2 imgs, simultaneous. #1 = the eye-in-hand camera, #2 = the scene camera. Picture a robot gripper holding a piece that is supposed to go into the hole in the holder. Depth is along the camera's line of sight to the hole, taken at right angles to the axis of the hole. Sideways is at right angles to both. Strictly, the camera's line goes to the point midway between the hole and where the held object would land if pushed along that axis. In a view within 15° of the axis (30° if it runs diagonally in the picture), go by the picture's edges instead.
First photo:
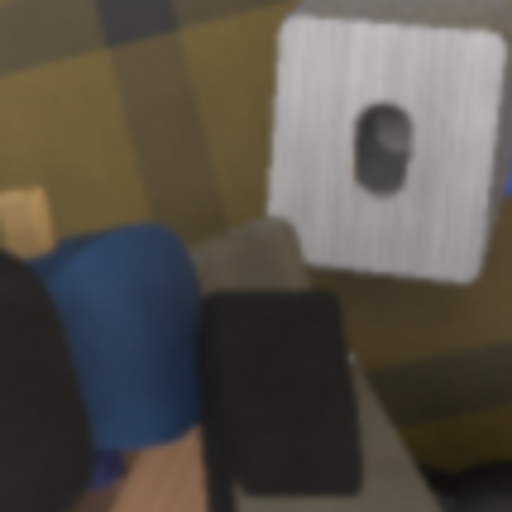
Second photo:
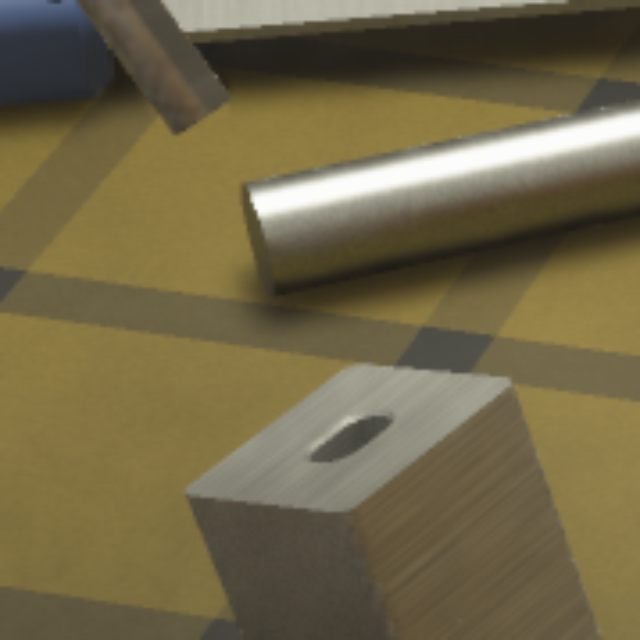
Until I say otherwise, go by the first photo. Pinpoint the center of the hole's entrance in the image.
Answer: [381, 151]
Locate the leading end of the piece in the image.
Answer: [285, 259]
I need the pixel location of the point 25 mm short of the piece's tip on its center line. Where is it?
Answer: [43, 361]
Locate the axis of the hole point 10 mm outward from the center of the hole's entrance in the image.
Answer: [361, 189]
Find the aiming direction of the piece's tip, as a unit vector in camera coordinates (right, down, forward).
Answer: [0.69, -0.30, 0.66]
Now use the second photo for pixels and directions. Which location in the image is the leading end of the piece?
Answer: [203, 118]
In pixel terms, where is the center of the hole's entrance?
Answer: [349, 436]
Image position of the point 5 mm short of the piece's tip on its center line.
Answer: [162, 60]
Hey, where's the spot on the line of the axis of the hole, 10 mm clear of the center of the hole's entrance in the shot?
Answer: [305, 320]
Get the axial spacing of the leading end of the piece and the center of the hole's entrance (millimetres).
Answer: 27 mm
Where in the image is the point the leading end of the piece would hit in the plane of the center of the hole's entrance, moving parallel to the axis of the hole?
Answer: [323, 434]
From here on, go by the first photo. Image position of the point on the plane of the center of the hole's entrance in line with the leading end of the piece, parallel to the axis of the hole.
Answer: [348, 148]
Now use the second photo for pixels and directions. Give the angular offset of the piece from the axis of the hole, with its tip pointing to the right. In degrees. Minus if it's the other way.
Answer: +16
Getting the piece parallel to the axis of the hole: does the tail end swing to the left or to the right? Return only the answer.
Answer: right
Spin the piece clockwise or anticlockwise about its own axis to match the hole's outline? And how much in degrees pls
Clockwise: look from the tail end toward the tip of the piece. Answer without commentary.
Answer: clockwise, 22 degrees
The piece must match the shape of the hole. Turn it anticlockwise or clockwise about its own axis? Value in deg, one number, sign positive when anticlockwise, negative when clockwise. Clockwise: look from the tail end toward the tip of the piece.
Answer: -22
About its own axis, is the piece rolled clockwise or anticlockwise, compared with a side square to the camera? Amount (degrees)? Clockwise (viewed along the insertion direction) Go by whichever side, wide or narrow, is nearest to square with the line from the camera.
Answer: clockwise, 30 degrees
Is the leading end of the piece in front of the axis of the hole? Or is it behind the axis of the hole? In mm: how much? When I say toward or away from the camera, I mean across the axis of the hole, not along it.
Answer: behind, 2 mm
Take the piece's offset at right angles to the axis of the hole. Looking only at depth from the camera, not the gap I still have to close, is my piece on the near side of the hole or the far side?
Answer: It's on the far side.
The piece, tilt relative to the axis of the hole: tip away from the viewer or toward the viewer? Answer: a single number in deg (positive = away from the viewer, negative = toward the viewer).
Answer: -20
